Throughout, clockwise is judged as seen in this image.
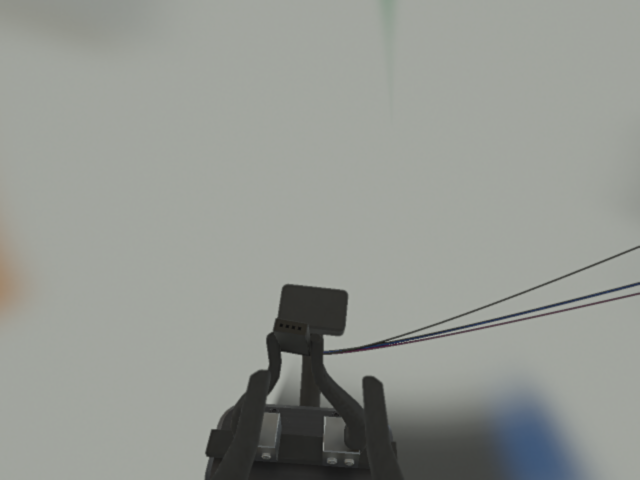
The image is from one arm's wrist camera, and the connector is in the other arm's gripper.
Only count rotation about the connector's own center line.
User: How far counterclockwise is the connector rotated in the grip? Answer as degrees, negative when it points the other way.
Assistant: -6.7
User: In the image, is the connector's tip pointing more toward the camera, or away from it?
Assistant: toward
